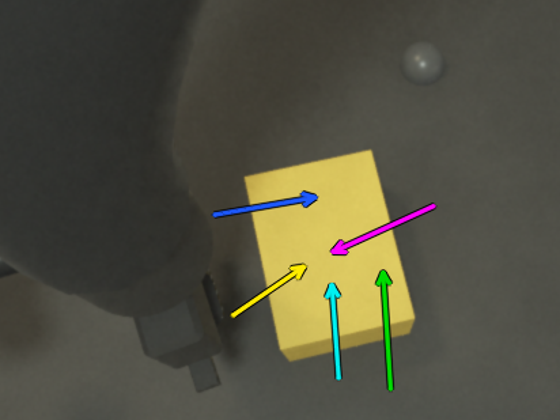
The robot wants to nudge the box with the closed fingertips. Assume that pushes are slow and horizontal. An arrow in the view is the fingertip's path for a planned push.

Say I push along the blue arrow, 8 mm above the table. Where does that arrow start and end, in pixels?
From (214, 214) to (314, 197)

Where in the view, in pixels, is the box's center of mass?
(329, 257)

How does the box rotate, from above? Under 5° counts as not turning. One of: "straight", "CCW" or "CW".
CW
